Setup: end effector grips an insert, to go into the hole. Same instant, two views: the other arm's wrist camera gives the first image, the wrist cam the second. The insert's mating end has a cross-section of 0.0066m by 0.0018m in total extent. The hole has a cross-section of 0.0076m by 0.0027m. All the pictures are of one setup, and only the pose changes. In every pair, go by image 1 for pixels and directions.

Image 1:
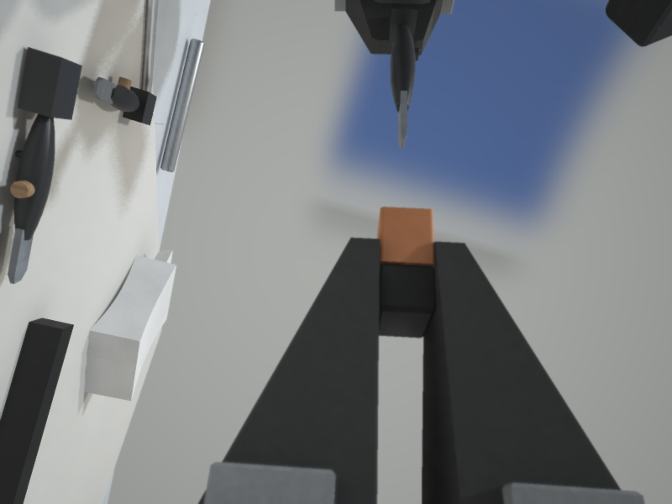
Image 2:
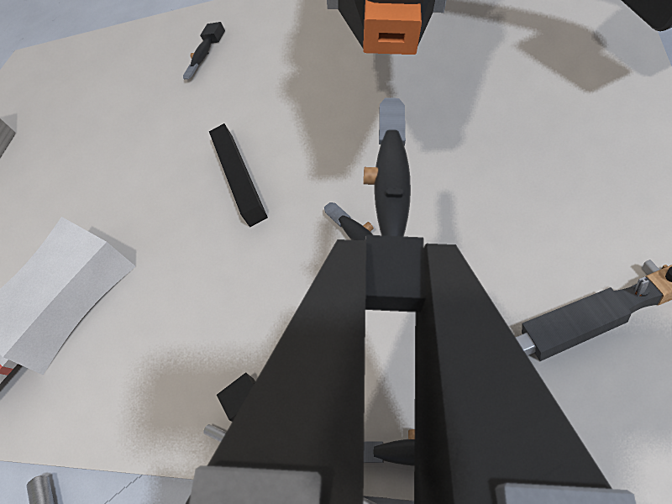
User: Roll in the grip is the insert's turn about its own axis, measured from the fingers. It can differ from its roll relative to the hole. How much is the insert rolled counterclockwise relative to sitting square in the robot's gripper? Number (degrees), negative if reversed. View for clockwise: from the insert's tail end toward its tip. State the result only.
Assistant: 0
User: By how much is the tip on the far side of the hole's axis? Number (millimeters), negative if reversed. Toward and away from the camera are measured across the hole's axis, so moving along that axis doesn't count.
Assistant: 0.0
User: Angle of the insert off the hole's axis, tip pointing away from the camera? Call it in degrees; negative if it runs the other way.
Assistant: 0
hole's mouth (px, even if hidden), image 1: (402, 227)
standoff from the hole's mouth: 25.5 mm

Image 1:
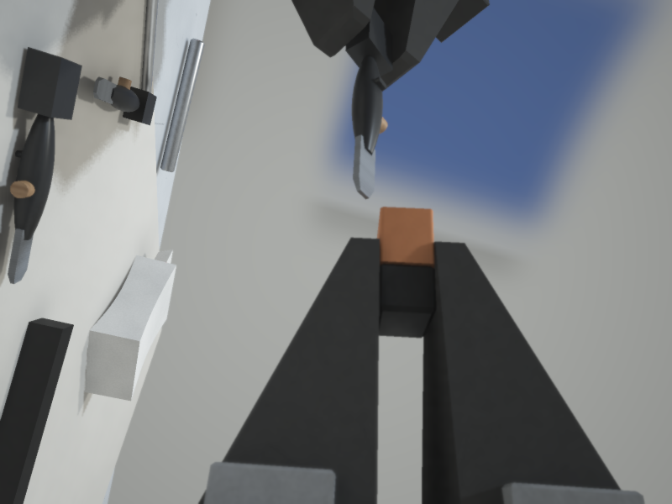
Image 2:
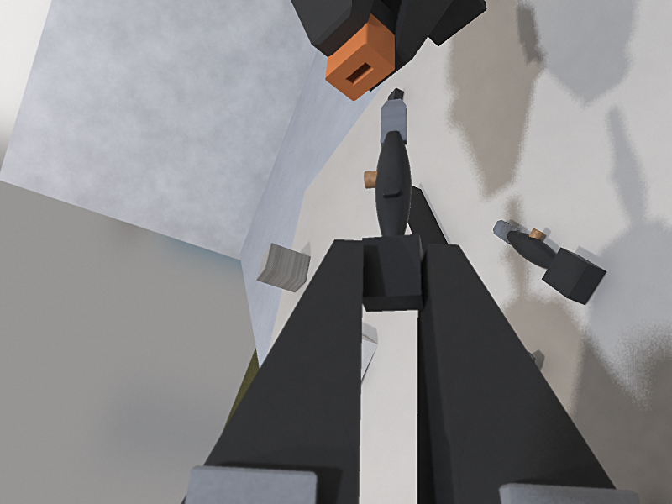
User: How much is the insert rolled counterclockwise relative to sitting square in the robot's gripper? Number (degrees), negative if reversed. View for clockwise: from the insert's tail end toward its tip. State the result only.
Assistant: +14
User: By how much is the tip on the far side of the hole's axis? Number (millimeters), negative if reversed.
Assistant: -4.5
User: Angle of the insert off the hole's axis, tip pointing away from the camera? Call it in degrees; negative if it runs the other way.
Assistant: 0
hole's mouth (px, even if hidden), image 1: (402, 227)
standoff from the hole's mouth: 6.0 mm

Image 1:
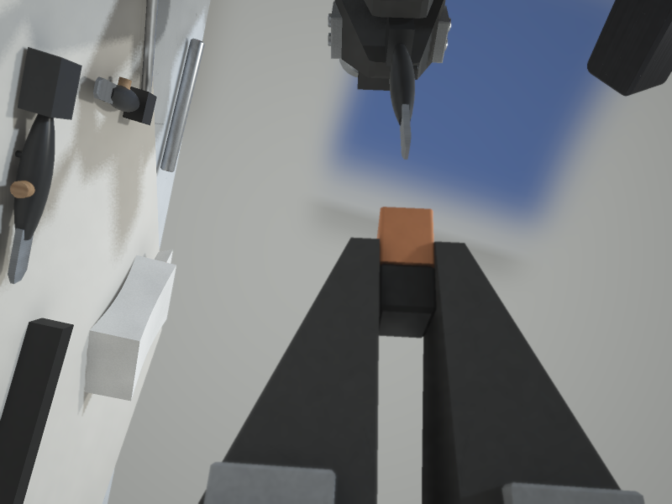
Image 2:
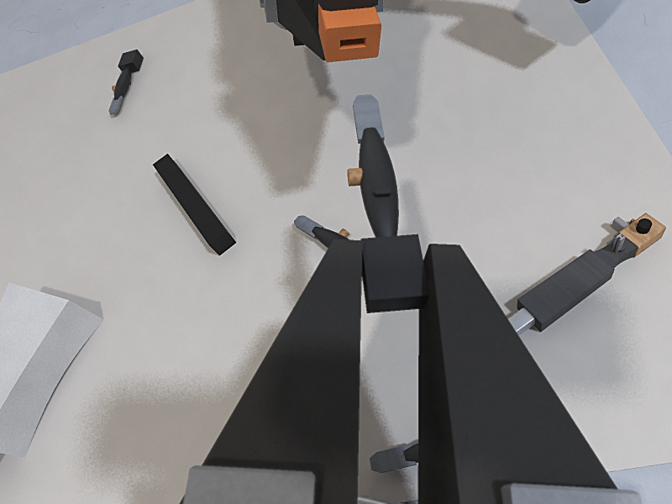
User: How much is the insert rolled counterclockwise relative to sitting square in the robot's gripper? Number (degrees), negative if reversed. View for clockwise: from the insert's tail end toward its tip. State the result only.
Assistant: 0
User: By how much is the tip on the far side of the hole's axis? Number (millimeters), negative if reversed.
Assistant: +1.5
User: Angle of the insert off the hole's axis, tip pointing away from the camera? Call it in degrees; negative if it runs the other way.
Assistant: -4
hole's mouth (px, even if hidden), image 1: (402, 227)
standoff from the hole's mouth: 23.2 mm

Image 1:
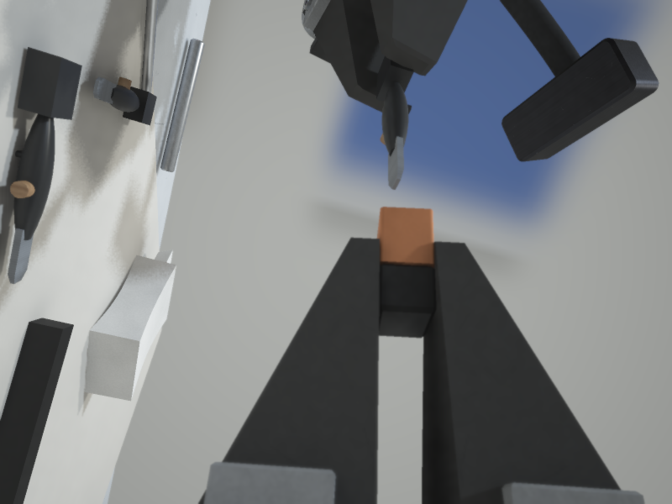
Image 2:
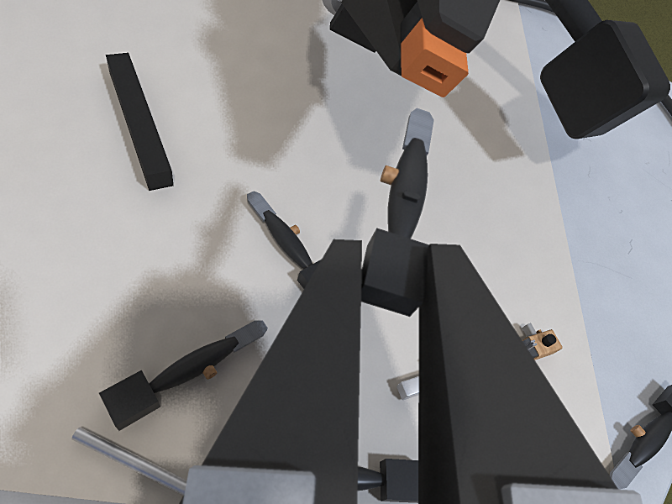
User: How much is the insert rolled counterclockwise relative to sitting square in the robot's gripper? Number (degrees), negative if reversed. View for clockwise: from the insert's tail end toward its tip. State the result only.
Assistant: -13
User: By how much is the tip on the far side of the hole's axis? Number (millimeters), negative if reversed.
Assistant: +3.9
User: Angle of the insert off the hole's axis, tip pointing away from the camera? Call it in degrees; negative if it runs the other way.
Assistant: -11
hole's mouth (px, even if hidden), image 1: (402, 227)
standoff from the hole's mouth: 15.4 mm

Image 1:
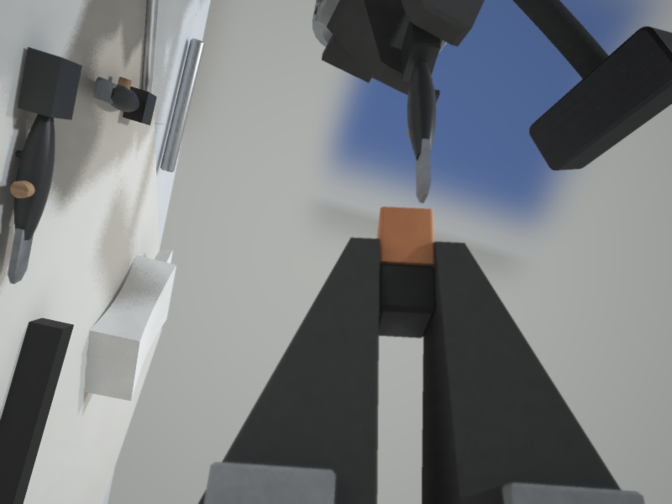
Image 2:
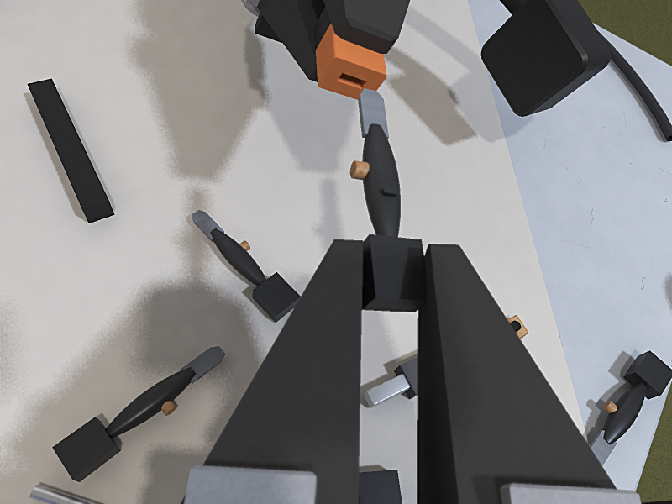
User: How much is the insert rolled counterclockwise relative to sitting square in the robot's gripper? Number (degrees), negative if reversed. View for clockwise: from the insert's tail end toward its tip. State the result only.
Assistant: -19
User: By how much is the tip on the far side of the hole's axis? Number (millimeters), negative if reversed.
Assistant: -1.5
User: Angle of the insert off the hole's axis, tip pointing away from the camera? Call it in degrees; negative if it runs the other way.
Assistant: 0
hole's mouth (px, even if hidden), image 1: (402, 227)
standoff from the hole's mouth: 7.0 mm

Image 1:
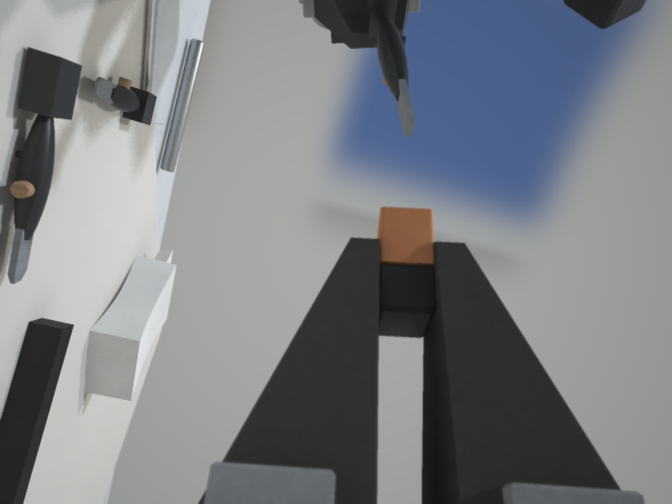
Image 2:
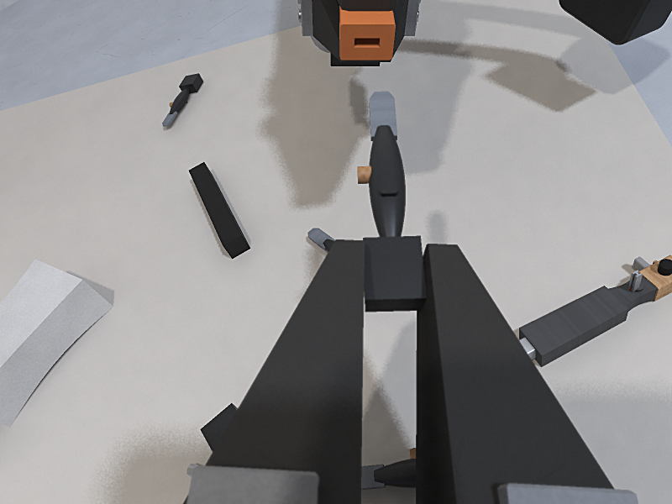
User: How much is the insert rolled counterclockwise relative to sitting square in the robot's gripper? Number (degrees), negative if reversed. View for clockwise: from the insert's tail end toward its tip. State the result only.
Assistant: +3
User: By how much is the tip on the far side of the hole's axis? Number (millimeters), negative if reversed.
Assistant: -2.2
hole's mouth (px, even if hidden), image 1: (402, 227)
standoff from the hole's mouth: 27.6 mm
